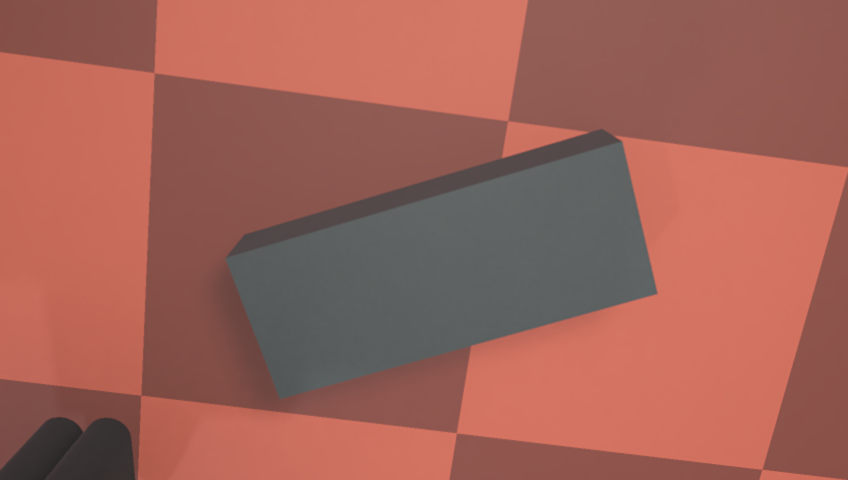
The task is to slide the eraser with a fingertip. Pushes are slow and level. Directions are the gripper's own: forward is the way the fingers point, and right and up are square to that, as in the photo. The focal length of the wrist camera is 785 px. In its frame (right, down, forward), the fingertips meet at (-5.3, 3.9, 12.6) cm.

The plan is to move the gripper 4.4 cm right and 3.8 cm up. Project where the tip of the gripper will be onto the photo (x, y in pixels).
(368, 258)

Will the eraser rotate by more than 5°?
Yes.
